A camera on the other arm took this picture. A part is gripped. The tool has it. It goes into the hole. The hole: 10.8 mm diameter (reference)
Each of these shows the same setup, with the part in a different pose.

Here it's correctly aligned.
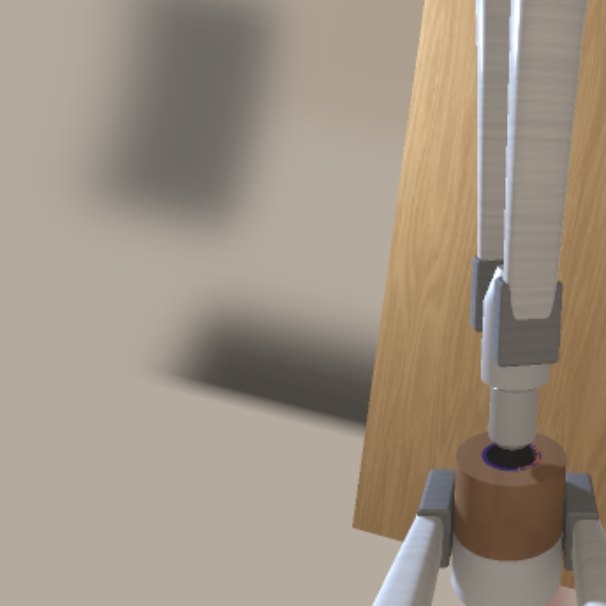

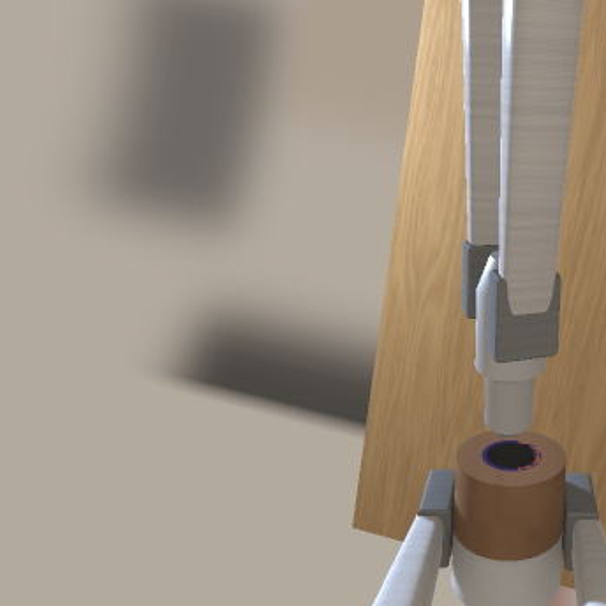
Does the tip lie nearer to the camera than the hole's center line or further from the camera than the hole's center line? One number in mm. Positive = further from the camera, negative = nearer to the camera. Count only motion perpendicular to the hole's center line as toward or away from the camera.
-1.8
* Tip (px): (508, 427)
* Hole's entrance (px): (511, 455)
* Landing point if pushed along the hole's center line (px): (507, 459)

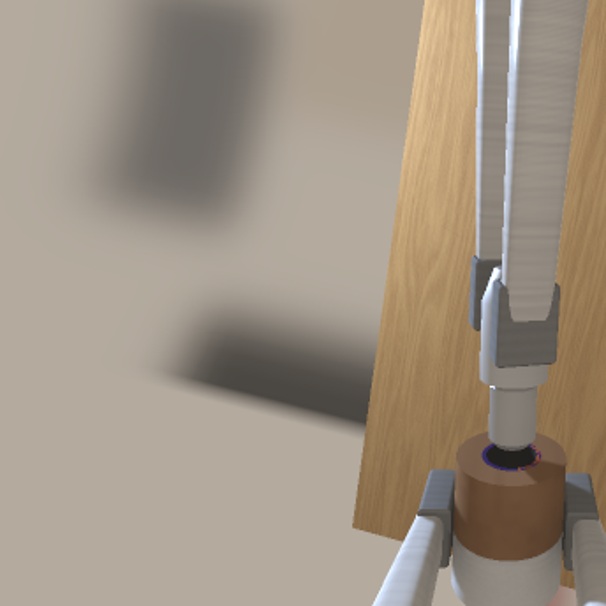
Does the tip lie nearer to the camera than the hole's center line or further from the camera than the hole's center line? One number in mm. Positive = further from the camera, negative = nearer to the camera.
0.0
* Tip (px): (512, 443)
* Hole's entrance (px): (511, 455)
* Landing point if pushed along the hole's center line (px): (511, 455)

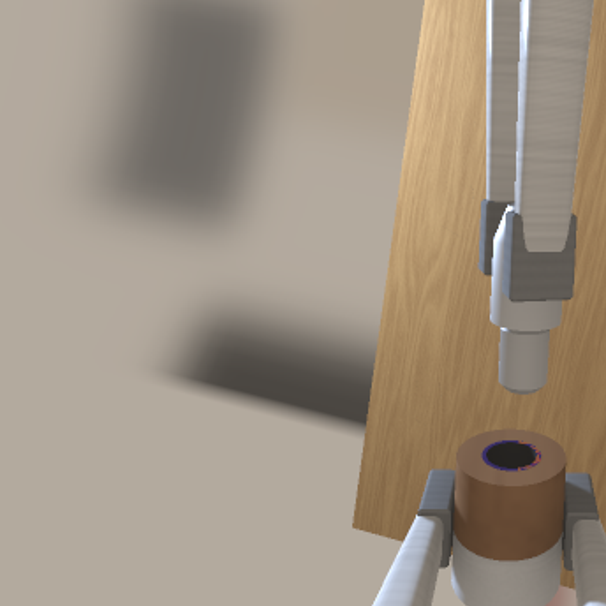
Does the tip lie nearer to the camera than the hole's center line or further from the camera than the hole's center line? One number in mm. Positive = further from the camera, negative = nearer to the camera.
-4.2
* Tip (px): (522, 387)
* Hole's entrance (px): (511, 455)
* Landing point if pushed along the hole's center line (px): (518, 465)
